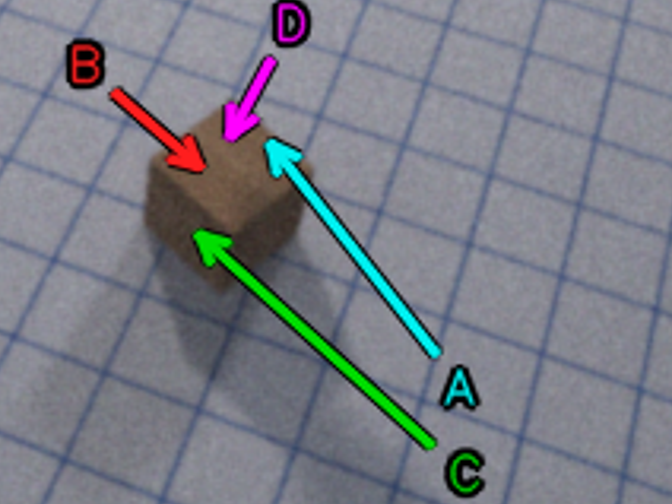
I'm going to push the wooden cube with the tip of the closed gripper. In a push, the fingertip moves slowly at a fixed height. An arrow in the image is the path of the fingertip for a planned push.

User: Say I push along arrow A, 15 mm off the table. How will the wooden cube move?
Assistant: It slides, and turns counterclockwise by about 60° (seen from above).
